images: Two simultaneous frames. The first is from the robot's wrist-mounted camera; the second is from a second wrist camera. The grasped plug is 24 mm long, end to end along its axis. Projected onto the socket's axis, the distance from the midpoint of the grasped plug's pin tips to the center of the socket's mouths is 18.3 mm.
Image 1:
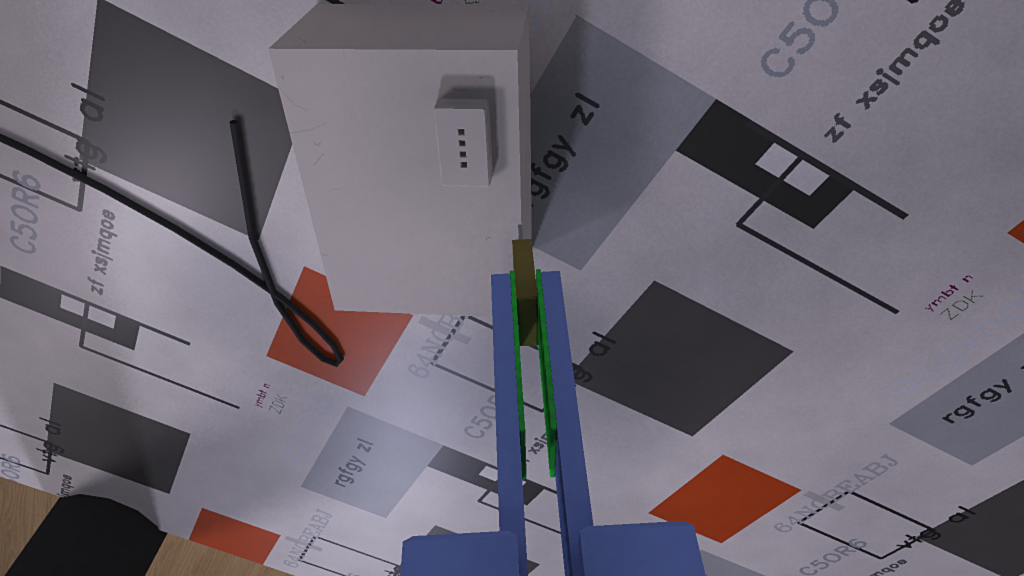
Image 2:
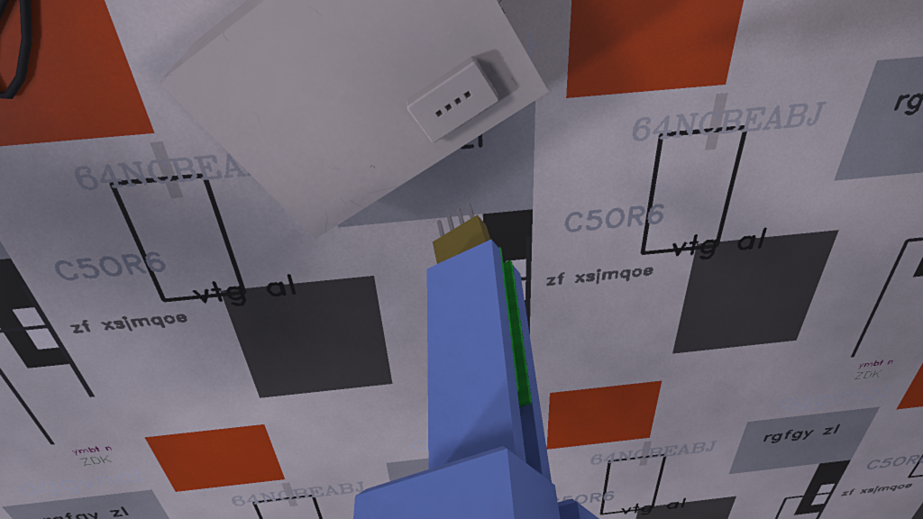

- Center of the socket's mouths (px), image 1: (462, 148)
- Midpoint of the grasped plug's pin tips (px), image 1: (520, 242)
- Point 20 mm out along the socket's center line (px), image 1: (446, 198)
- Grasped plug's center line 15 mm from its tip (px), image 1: (524, 289)
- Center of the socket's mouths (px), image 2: (453, 104)
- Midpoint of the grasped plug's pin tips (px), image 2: (453, 212)
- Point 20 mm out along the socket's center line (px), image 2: (462, 142)
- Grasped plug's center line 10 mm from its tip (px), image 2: (461, 242)
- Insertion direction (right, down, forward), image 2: [-0.10, -0.58, 0.81]
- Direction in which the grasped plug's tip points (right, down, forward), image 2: [-0.17, -0.67, 0.73]
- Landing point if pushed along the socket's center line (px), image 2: (447, 173)
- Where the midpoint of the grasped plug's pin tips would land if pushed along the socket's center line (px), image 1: (527, 194)
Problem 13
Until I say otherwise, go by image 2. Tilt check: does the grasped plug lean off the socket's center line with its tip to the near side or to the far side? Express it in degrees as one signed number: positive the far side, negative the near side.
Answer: -7.2
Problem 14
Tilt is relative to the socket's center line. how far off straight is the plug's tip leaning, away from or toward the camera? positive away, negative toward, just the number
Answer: -7.2°
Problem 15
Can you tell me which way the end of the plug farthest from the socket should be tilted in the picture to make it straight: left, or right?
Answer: Left
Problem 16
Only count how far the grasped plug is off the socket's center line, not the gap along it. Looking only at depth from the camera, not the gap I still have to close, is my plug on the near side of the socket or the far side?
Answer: It's on the far side.
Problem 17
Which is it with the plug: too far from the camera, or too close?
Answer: Too far from the camera, 16.7 mm.
